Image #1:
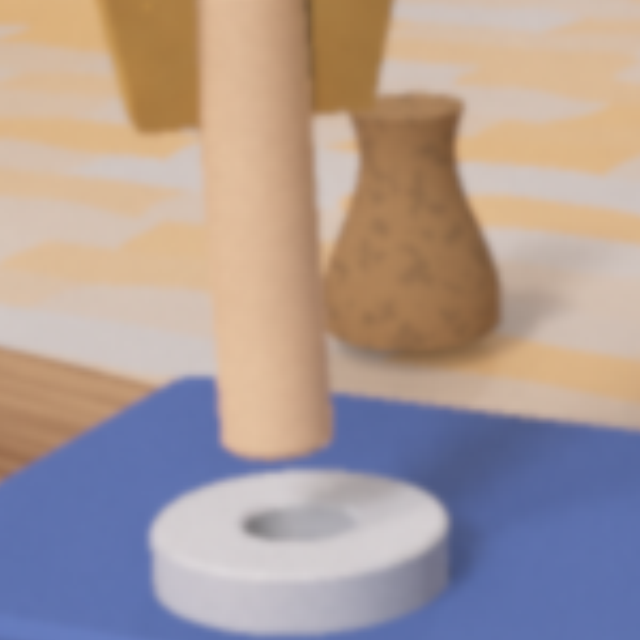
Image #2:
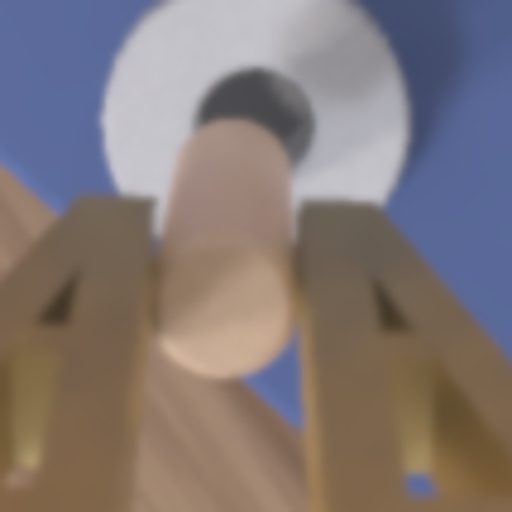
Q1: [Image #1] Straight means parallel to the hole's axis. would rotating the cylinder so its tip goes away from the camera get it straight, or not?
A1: yes
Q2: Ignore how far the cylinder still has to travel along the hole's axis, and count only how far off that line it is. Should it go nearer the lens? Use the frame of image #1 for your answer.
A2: No
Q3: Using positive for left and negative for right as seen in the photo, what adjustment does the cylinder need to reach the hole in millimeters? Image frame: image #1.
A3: -1.3 mm
